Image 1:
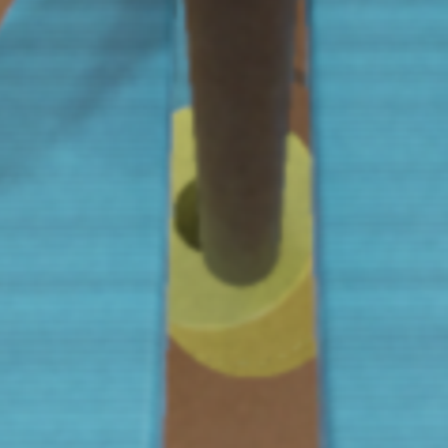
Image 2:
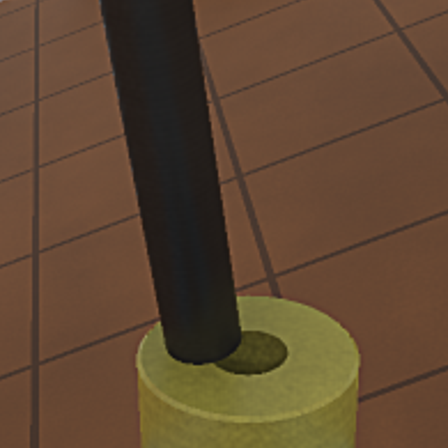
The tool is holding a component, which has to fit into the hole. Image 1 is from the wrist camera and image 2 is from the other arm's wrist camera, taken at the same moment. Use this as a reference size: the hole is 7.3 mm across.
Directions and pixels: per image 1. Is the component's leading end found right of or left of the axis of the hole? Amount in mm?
3 mm right
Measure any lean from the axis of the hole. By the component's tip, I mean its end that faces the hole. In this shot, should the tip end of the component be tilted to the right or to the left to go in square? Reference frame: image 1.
It should be tilted to the right.
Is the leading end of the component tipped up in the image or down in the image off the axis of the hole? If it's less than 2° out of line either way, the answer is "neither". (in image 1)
neither
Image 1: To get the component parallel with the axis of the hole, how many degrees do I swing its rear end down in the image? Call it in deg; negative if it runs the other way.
1.0
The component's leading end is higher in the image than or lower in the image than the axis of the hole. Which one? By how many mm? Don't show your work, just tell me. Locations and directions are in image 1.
3 mm lower
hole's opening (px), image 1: (212, 213)
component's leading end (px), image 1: (241, 247)
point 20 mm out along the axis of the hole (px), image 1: (174, 160)
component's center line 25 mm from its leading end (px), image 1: (241, 177)
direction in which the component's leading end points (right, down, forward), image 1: [-0.03, 0.44, 0.90]
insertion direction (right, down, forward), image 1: [0.11, 0.42, 0.90]
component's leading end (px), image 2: (203, 339)
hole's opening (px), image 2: (248, 352)
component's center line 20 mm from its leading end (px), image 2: (172, 153)
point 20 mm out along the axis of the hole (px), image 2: (248, 153)
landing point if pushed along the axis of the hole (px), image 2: (203, 345)
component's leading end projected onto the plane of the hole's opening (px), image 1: (242, 248)
